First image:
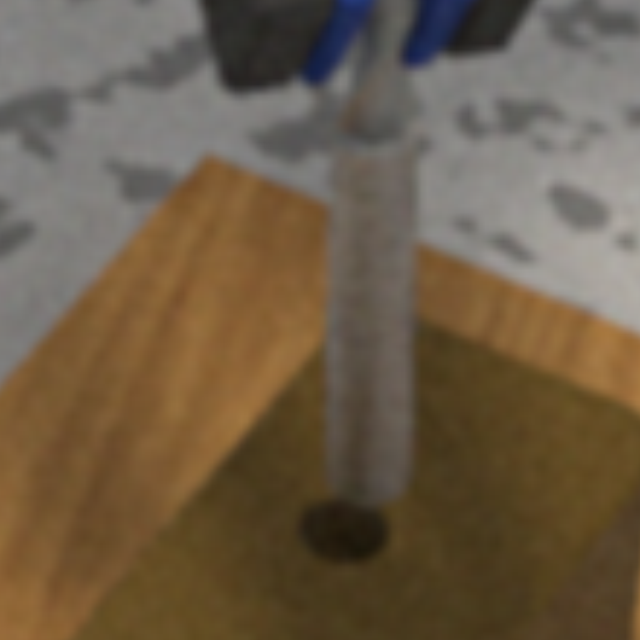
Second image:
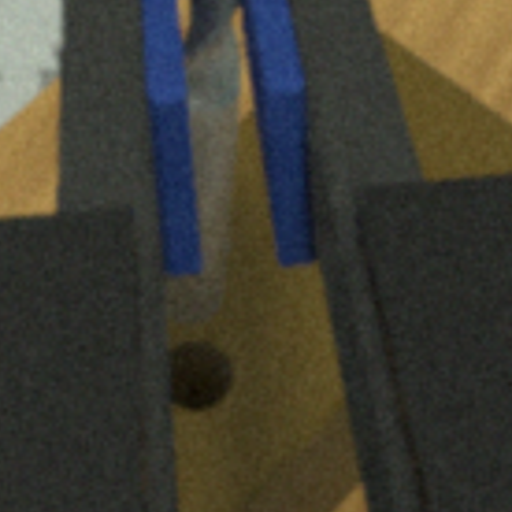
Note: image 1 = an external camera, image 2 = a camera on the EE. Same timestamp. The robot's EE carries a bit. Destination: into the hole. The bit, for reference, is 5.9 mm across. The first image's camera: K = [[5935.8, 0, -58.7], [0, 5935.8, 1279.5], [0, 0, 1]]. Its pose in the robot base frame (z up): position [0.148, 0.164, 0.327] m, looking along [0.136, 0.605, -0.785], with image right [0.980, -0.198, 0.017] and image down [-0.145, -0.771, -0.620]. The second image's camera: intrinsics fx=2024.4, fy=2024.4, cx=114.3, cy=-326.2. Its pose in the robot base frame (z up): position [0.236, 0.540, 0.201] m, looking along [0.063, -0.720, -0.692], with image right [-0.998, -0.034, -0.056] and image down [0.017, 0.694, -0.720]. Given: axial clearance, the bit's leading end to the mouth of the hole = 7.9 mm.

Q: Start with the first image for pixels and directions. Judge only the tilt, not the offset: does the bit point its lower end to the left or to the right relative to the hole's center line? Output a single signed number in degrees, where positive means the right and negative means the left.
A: 3
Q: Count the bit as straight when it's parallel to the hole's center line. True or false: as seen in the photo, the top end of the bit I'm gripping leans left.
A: True
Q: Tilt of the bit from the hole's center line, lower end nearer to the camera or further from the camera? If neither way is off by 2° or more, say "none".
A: none
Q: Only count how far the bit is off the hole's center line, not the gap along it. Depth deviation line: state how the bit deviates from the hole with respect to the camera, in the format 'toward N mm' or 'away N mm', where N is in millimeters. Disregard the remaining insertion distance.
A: toward 3.1 mm
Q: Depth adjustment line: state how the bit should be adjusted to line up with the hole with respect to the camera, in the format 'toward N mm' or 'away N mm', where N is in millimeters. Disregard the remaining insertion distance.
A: away 3.1 mm
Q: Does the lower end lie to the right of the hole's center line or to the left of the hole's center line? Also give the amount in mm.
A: right, 1.3 mm
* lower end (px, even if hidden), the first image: [367, 480]
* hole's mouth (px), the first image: [343, 530]
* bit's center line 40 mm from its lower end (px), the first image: [377, 35]
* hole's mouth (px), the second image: [195, 375]
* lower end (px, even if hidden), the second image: [189, 296]
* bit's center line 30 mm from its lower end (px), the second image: [201, 97]
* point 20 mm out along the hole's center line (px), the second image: [188, 258]
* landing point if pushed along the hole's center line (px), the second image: [192, 340]
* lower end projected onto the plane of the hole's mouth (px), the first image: [359, 562]
